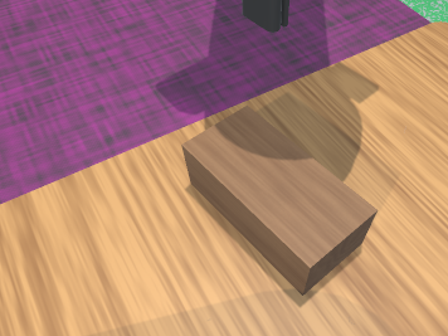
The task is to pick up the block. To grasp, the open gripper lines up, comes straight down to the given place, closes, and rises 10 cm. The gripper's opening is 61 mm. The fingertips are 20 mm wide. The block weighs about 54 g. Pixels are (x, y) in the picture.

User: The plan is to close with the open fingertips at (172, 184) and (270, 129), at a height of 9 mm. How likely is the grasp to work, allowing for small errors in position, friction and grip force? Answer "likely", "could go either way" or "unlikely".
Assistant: likely
